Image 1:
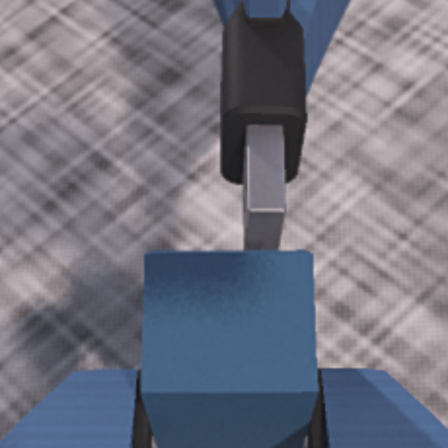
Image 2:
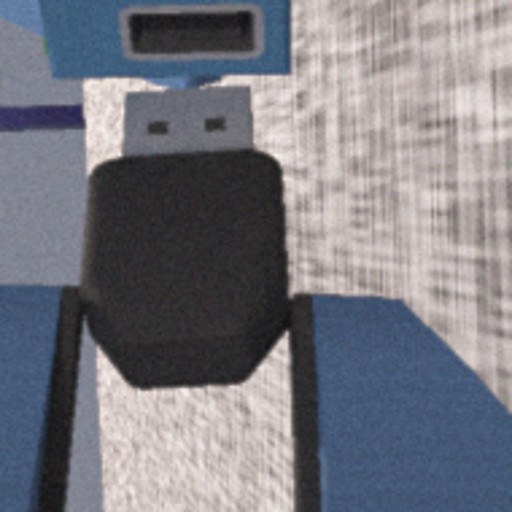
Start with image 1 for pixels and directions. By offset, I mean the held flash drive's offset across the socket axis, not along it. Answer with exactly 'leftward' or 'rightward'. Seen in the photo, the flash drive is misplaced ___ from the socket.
rightward
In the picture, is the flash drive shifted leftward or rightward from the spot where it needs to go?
It's shifted rightward.
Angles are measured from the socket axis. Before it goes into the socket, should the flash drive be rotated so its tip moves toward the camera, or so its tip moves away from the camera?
It should be rotated so its tip moves away from the camera.
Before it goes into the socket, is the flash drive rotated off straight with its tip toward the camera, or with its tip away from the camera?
It's rotated with its tip toward the camera.
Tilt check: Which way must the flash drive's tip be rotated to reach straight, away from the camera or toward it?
The tip must be rotated 1.6° away from the camera.
